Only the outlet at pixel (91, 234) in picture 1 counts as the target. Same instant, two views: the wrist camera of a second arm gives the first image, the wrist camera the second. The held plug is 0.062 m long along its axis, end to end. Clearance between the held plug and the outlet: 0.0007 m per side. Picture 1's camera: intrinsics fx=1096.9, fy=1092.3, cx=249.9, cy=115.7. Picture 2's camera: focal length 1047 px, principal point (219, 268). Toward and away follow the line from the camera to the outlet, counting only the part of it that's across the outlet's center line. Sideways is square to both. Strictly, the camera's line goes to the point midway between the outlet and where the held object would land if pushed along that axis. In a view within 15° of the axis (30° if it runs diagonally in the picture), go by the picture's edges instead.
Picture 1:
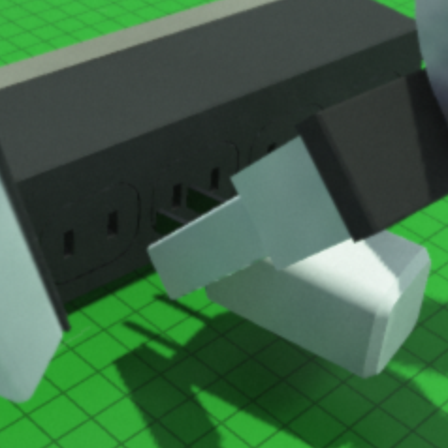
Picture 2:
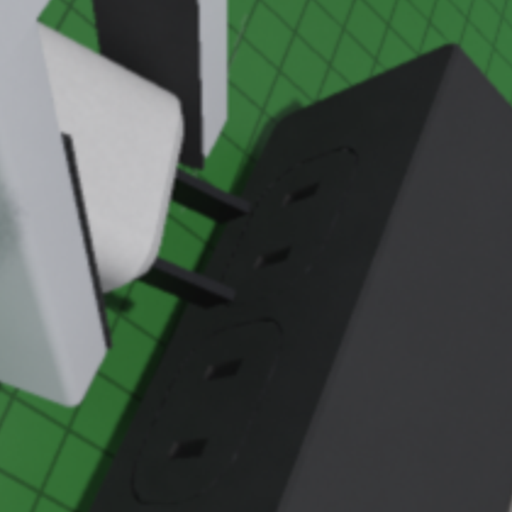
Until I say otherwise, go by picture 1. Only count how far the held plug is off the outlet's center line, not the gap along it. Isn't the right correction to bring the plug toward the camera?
Yes

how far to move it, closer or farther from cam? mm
closer, 5 mm

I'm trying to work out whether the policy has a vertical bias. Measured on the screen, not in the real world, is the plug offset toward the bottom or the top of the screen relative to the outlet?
Top

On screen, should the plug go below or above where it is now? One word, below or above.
below

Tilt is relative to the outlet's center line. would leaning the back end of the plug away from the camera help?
no

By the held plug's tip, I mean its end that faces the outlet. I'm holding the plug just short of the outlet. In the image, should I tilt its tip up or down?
Up
